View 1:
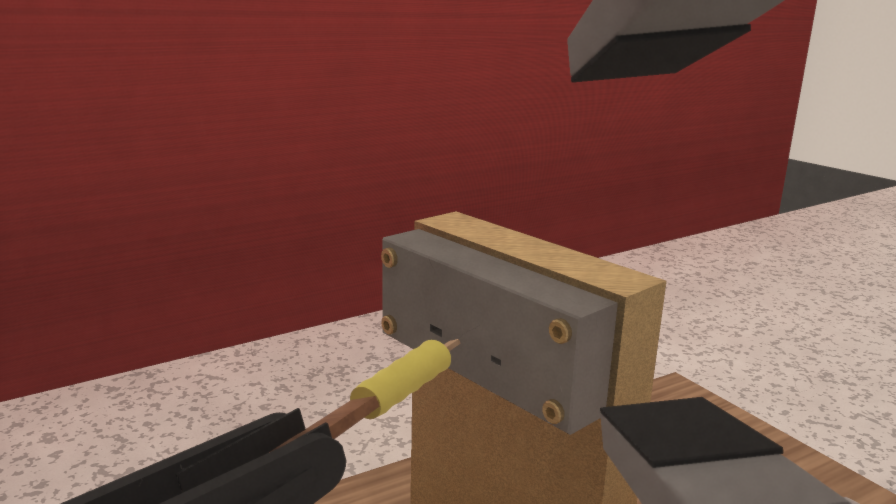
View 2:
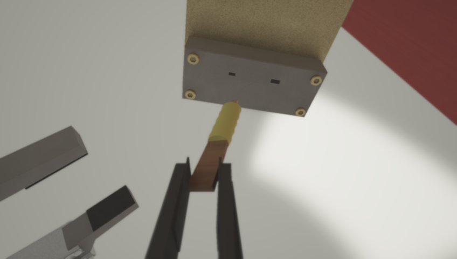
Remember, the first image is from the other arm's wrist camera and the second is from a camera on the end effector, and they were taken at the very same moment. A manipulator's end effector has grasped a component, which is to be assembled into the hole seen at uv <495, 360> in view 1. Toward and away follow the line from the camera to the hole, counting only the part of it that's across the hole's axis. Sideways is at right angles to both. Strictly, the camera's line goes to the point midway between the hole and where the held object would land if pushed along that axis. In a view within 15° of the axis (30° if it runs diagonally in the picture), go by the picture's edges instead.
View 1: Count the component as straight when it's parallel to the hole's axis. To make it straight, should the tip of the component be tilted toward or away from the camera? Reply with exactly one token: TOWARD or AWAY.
TOWARD
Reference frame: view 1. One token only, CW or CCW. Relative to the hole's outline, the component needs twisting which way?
CW
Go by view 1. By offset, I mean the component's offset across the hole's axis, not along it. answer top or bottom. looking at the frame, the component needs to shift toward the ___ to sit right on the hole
bottom
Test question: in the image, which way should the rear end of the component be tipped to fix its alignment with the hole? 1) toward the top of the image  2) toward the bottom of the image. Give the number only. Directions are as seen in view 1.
1
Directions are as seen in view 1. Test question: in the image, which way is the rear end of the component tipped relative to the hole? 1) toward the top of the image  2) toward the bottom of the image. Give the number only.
2
